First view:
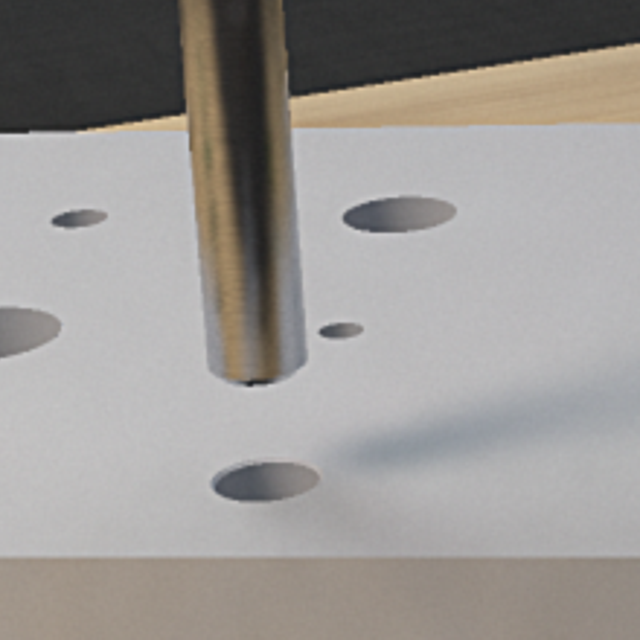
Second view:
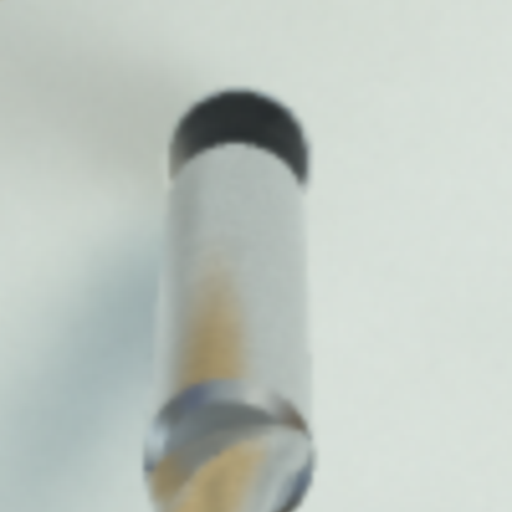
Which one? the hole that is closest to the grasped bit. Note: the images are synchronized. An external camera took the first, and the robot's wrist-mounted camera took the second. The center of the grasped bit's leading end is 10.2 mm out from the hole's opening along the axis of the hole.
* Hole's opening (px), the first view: (267, 479)
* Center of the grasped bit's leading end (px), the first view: (258, 371)
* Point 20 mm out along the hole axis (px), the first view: (251, 266)
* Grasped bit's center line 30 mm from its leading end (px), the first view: (233, 43)
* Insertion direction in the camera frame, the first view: [0.05, 0.97, 0.22]
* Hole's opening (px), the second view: (237, 163)
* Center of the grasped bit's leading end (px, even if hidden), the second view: (235, 209)
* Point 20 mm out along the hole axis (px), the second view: (234, 259)
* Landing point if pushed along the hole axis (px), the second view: (237, 161)
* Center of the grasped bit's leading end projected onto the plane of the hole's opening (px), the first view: (266, 479)
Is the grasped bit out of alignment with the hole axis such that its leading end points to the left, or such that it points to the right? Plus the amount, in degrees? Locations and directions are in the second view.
0 deg
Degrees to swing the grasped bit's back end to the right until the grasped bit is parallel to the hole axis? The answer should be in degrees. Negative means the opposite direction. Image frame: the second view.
0
